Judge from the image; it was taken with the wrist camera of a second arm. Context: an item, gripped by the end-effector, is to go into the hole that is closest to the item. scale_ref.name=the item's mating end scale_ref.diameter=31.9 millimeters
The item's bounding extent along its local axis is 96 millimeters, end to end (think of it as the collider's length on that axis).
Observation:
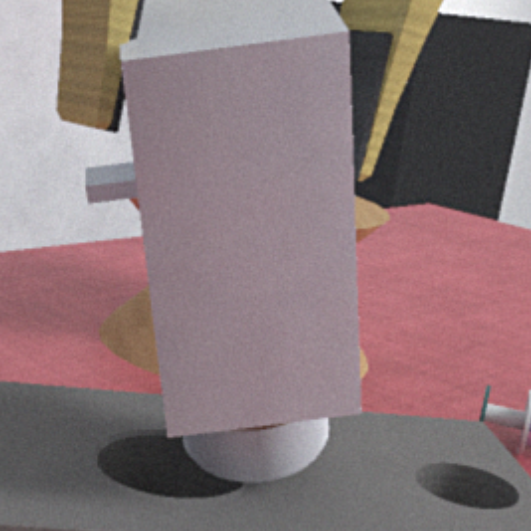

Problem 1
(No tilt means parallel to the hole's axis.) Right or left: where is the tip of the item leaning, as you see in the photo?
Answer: right
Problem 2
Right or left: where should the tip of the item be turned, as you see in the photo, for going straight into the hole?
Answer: left
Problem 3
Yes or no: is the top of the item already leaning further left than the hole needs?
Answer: yes
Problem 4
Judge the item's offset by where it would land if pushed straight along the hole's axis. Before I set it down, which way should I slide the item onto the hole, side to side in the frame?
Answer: Left
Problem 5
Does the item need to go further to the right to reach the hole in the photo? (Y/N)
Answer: N
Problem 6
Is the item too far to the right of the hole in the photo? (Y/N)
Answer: Y
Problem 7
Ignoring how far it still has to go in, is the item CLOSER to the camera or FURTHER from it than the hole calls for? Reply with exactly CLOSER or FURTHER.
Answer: FURTHER
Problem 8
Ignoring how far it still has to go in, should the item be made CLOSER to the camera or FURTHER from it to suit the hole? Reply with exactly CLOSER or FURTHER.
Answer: CLOSER
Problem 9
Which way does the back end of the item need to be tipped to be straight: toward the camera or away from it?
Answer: The back end needs to be tipped away from the camera.
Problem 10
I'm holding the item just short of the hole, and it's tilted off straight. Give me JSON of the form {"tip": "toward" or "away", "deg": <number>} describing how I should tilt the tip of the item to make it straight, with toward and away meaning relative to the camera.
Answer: {"tip": "toward", "deg": 16.9}
